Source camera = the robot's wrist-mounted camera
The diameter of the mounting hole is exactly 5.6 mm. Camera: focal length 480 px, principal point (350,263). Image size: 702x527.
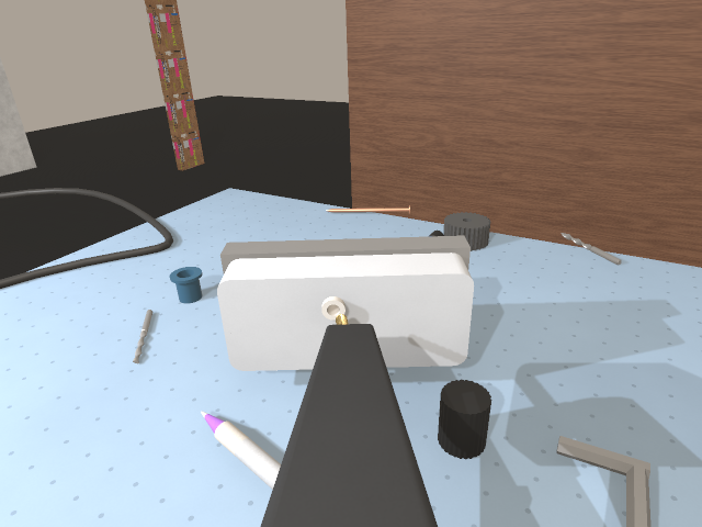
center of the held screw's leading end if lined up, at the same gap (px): (333,317)
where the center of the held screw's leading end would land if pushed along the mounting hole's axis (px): (341,311)
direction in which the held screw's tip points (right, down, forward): [-0.10, -0.39, 0.91]
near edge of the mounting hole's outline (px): (333,304)
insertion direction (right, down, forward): [0.00, -0.45, 0.89]
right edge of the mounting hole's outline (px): (340,310)
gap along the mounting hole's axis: 5 mm

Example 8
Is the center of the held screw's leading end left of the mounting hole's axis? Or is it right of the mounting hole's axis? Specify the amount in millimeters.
right, 3 mm

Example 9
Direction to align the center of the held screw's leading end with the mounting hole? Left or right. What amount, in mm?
left, 3 mm

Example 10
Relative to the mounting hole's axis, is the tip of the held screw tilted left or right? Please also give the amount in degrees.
Unclear from this view: somewhere between 22 deg left and 9 deg right. I'd look again from closer, or from another side.

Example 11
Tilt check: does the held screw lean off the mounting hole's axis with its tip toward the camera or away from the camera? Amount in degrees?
Hard to tell from this view: probably between 16 deg toward and 20 deg away. I'd look again from closer, or from another side.
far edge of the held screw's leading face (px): (341,324)
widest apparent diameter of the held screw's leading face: 12 px
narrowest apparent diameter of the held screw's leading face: 10 px
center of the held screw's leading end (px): (341,319)
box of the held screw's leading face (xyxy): [335, 313, 347, 324]
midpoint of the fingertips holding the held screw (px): (351,352)
